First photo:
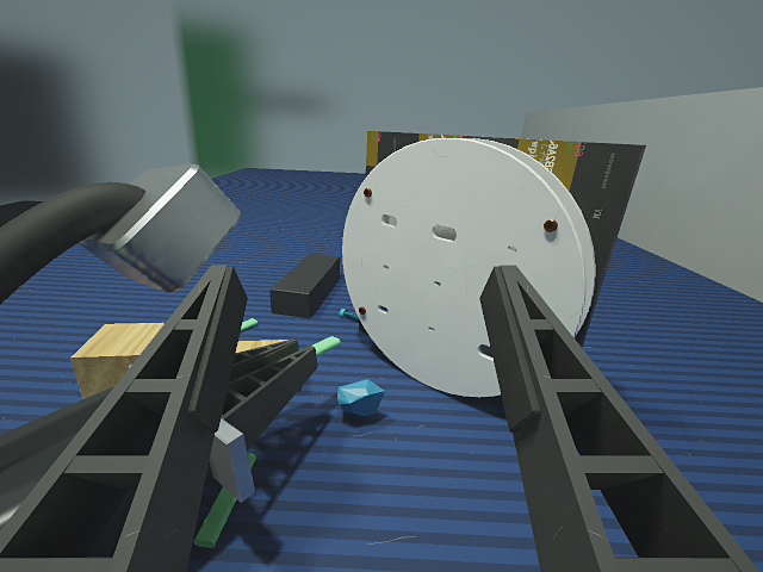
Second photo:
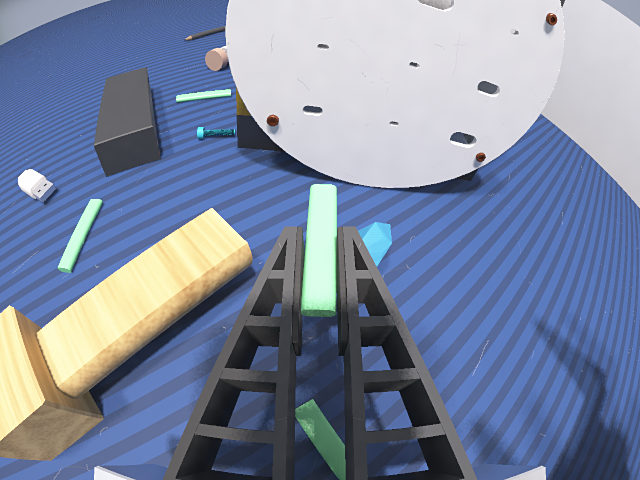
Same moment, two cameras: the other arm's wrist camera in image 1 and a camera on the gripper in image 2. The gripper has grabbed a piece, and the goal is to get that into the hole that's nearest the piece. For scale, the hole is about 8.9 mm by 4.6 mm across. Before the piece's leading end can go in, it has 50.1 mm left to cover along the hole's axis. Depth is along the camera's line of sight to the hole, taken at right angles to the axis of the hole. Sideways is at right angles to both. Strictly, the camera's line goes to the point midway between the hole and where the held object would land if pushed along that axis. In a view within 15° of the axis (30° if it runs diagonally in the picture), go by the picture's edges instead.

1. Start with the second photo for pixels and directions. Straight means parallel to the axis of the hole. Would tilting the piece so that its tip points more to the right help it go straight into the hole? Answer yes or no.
no
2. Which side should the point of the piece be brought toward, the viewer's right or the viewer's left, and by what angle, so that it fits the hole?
The viewer's left, 1.5°
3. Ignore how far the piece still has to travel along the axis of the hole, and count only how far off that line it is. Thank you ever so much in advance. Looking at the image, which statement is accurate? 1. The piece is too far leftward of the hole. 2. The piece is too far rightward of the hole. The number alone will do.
2
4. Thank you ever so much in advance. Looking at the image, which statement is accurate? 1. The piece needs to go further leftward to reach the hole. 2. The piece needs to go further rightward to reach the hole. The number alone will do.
1
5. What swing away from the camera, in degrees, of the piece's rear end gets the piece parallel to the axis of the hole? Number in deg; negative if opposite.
1.1
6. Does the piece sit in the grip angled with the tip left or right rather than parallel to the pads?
right
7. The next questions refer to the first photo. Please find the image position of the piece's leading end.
(335, 340)
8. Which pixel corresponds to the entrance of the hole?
(382, 309)
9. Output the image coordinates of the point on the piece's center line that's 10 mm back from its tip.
(321, 347)
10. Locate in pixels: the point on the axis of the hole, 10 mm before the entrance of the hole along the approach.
(373, 314)
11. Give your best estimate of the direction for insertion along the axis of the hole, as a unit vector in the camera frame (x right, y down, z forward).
[0.65, -0.27, 0.71]
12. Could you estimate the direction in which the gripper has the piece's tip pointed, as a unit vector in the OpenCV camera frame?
[0.67, -0.24, 0.70]
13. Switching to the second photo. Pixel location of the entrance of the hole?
(312, 110)
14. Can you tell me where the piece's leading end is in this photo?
(323, 189)
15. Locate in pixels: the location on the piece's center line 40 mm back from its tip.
(318, 305)
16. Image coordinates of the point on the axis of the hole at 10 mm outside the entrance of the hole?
(312, 121)
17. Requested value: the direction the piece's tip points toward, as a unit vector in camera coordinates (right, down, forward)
[0.04, -0.79, 0.61]
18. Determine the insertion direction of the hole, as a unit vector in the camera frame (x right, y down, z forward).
[0.01, -0.80, 0.60]
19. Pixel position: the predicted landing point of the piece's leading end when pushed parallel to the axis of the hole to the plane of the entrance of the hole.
(323, 112)
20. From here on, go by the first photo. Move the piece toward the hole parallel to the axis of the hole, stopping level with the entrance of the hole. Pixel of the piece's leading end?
(388, 311)
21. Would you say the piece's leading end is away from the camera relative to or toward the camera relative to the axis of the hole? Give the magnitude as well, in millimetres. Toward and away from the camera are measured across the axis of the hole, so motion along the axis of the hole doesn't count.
toward, 3.6 mm
